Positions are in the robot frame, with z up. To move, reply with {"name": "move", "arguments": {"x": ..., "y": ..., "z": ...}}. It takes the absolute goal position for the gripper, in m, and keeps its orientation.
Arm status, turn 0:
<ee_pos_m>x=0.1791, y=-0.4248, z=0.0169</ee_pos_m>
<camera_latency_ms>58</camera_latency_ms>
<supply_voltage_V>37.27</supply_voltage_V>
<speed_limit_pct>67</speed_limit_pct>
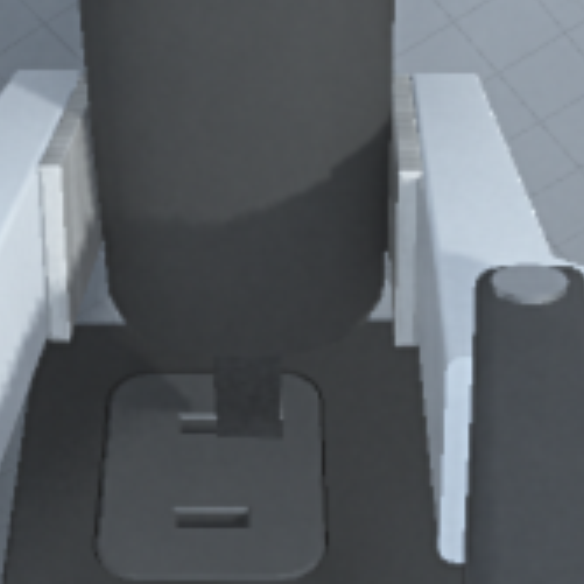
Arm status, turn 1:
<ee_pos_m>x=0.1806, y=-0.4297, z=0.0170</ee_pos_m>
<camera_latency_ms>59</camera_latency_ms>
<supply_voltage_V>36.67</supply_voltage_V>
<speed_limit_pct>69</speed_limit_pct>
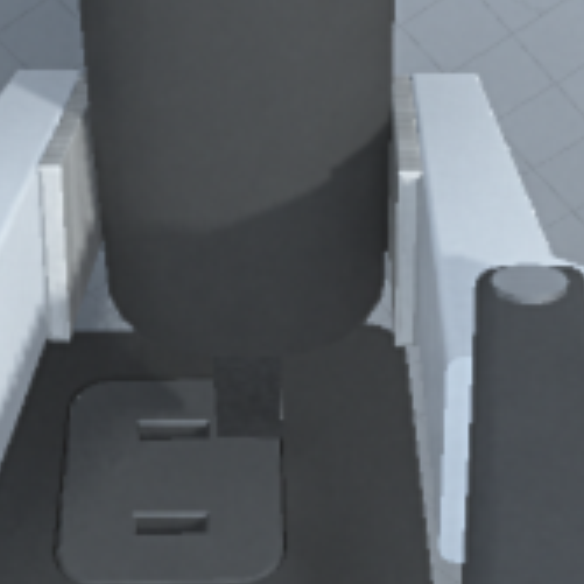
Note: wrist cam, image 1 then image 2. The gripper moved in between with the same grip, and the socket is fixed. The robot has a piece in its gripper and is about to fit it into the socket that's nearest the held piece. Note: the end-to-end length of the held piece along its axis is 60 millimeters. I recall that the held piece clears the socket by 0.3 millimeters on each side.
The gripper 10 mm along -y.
{"name": "move", "arguments": {"x": 0.1806, "y": -0.4397, "z": 0.0170}}

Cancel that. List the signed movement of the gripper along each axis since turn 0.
x=0.0015, y=-0.0049, z=0.0001
